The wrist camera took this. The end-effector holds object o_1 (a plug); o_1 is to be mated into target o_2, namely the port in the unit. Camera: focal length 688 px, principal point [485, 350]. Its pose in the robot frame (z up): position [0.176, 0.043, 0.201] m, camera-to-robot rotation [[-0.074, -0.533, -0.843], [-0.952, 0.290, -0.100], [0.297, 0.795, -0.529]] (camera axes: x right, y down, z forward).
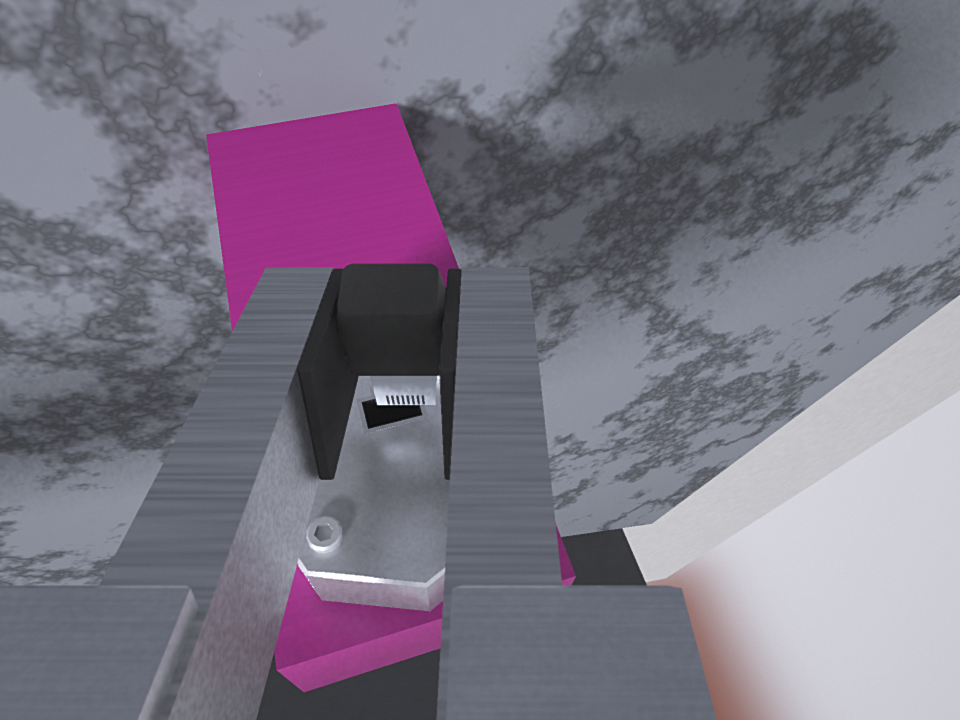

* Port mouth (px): [391, 408]
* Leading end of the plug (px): [407, 391]
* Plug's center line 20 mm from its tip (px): [397, 334]
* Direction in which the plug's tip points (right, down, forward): [0.00, 0.56, 0.83]
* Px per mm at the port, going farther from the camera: 4.0
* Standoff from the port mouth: 9.5 mm
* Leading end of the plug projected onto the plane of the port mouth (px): [410, 414]

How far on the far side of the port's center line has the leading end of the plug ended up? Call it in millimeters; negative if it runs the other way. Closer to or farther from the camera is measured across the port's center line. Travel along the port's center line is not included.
-2.1

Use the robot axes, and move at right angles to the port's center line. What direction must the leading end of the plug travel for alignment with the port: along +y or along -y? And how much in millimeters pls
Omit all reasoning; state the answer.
3.5 mm +y

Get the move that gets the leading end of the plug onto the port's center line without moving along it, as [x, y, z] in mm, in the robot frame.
[0.4, 3.5, -2.5]

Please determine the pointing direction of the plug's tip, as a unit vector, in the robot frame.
[-1.00, 0.08, 0.01]

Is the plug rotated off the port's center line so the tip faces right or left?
Right

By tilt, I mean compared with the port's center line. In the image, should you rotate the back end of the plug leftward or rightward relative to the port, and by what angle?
Rightward, 2°

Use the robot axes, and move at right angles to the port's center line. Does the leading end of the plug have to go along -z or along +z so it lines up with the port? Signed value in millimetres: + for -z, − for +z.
2.5

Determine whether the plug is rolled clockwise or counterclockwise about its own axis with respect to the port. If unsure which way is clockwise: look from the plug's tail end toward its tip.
Clockwise

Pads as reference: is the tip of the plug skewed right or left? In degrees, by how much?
0°
